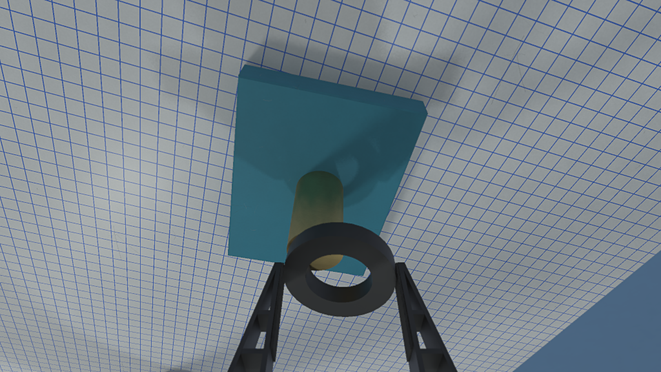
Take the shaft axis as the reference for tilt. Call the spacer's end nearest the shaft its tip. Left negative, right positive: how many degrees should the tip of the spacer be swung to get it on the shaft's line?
-5°
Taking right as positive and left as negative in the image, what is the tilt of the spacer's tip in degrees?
5°
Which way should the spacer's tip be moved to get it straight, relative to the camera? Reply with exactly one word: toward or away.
toward
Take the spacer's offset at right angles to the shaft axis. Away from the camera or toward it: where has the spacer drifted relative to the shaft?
Away from it
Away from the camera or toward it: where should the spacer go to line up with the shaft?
Toward it
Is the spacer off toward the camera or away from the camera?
away from the camera
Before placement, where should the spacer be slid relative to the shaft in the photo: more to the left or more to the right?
It should be slid more to the left.
